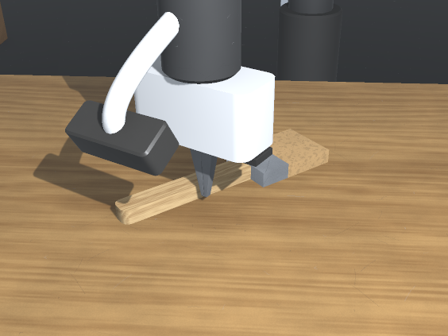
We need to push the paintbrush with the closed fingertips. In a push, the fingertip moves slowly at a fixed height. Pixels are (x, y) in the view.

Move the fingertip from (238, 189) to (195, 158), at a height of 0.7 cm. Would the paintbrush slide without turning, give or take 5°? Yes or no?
No
